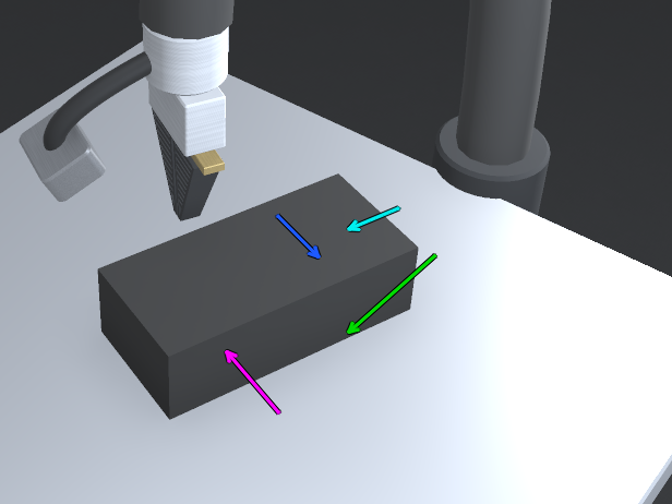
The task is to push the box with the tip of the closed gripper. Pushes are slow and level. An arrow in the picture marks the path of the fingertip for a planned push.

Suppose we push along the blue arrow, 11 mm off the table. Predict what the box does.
It slides, and turns clockwise by about 20° (seen from above).
